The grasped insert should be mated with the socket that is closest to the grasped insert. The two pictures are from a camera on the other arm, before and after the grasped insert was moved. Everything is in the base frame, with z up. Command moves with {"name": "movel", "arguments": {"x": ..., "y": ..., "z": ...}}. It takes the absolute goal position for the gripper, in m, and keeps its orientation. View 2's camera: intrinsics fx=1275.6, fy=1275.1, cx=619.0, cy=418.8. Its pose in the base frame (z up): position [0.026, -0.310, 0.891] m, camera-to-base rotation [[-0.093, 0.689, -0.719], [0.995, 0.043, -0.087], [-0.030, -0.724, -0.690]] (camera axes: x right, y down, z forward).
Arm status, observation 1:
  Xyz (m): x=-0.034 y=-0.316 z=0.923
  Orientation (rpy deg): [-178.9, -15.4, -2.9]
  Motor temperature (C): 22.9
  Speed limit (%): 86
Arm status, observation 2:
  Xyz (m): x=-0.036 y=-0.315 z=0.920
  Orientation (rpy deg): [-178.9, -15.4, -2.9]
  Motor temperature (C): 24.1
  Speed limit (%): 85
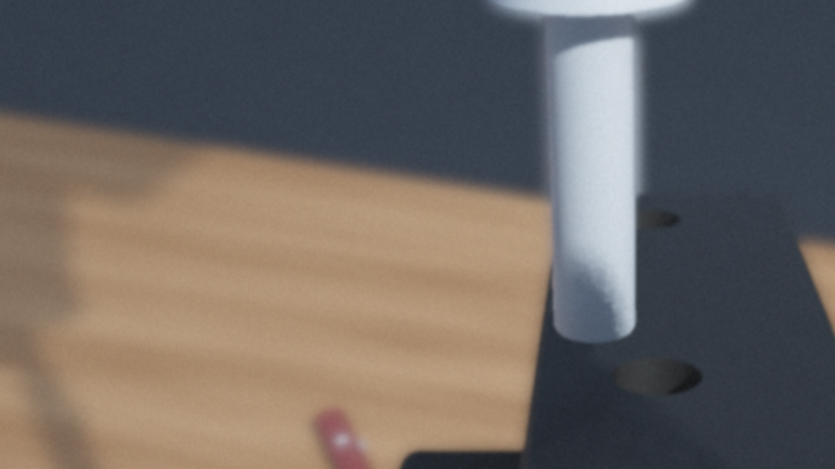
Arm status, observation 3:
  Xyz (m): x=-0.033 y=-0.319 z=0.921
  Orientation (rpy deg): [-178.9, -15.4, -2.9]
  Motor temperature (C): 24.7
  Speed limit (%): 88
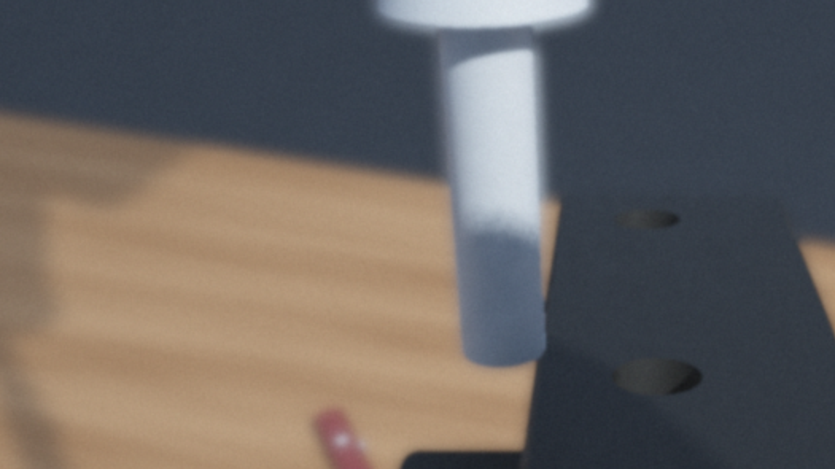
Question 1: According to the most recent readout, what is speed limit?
88%
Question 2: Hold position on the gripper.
{"name": "movel", "arguments": {"x": -0.033, "y": -0.319, "z": 0.921}}
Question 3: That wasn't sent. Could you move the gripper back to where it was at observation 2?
{"name": "movel", "arguments": {"x": -0.036, "y": -0.315, "z": 0.920}}
